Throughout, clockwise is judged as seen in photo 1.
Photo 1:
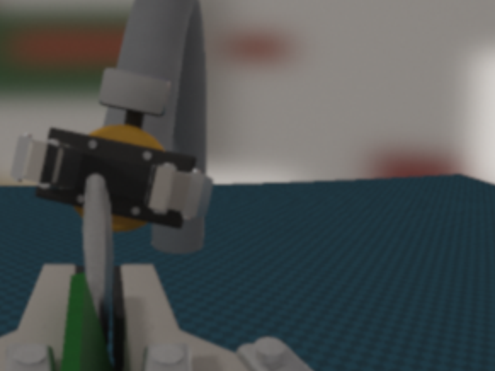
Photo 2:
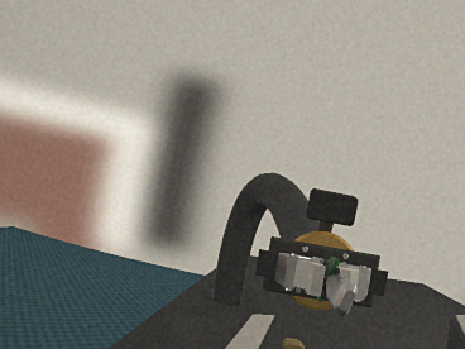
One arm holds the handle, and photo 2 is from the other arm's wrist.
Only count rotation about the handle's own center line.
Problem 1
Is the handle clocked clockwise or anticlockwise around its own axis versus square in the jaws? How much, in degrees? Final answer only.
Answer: Anticlockwise, 13.6°
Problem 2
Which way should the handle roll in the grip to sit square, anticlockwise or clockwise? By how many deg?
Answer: Clockwise, 13.6°
